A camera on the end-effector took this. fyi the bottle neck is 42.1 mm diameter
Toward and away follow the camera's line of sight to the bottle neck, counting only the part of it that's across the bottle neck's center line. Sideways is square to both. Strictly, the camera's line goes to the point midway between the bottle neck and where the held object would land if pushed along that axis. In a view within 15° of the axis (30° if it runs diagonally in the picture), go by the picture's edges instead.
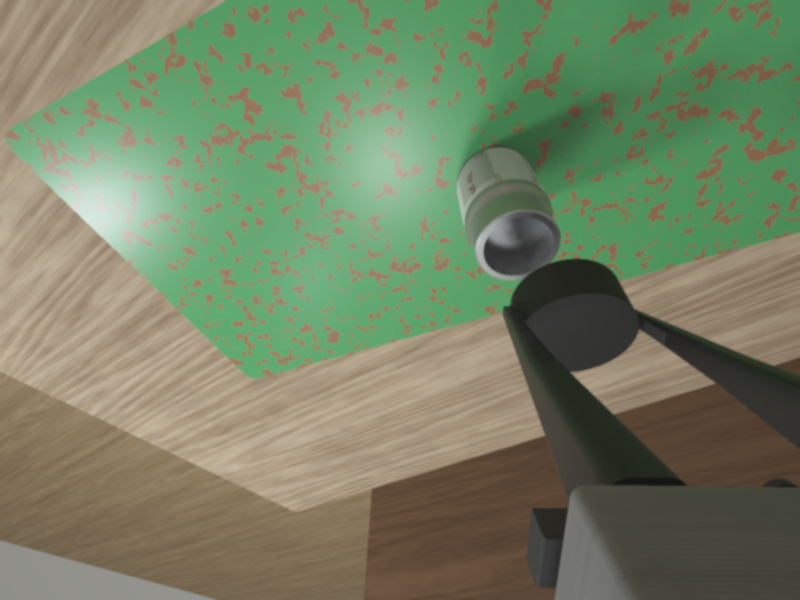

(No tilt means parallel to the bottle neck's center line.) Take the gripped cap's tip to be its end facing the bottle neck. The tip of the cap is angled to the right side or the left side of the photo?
It is angled to the right side.
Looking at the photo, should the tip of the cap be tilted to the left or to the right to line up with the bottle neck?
To the left.
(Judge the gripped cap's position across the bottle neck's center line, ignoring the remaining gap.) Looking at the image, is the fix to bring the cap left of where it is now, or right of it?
The fix is to bring it left.
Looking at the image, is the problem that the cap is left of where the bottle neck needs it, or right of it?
It's right of it.
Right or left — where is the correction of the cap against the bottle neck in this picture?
Left
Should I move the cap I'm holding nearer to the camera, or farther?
I should move it nearer.
